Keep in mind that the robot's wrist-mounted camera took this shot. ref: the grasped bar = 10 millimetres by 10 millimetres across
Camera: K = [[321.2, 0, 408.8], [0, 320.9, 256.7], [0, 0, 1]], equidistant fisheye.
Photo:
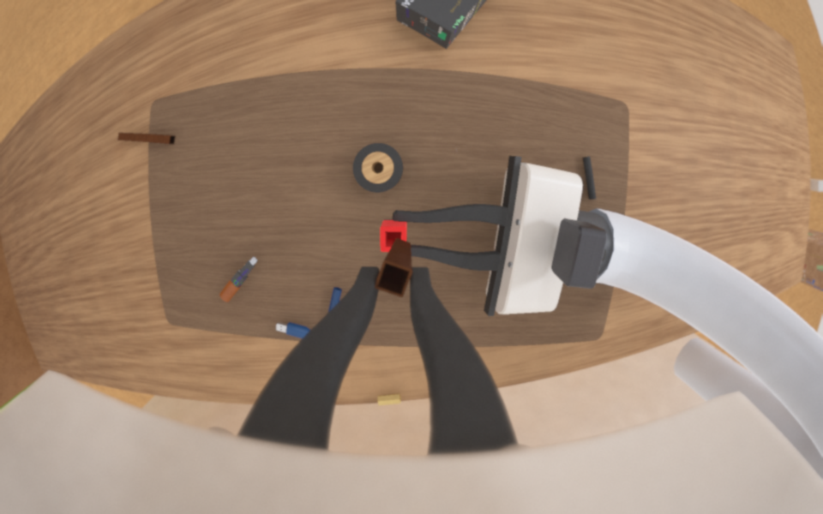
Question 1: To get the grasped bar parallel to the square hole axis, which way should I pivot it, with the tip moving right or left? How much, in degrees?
Left, 1°

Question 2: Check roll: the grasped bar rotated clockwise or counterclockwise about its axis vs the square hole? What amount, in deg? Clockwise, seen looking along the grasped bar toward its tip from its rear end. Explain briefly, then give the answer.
Across its tip, its midline runs from [393, 245] to [408, 250]
Matched to the square hole, that would run from [393, 247] to [408, 247]
So it's rolled about 19° clockwise
Answer: Clockwise, 19°

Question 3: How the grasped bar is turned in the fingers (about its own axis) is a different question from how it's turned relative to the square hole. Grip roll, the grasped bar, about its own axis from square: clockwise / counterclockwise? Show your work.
Across its tip, its midline runs from [393, 245] to [408, 250]
Square in the fingers, that would run from [393, 247] to [408, 247]
So it's rolled about 19° clockwise
Answer: Clockwise

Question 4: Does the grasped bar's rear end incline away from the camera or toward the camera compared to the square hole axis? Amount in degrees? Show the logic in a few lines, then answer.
If it were straight, the grasped bar would be seen about 16° from end-on
It's seen about 6° from end-on
Its rear end leans 16 - 6 = 10° toward the camera, so its tip points away from the camera
Answer: Toward, 10°
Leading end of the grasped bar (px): [401, 247]
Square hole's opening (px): [393, 239]
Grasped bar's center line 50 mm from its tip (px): [398, 258]
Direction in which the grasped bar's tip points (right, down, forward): [0.00, -0.13, 0.99]

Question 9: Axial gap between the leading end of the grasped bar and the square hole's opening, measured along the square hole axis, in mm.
Can't tell exactly from this far: probably 0 to 19 mm. A closer look would settle it.
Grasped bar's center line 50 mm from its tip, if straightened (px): [398, 276]
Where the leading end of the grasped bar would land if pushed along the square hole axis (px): [401, 243]
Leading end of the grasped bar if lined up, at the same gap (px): [392, 243]
